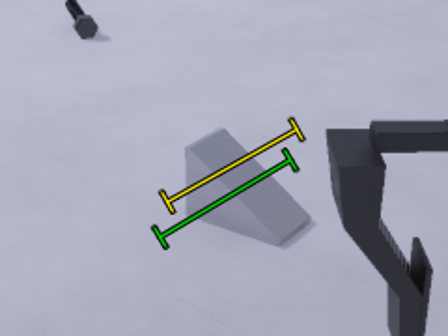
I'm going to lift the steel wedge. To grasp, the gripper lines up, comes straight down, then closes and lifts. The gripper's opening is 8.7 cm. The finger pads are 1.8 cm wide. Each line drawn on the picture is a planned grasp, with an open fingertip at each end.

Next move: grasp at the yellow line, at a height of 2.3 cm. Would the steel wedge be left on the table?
No.
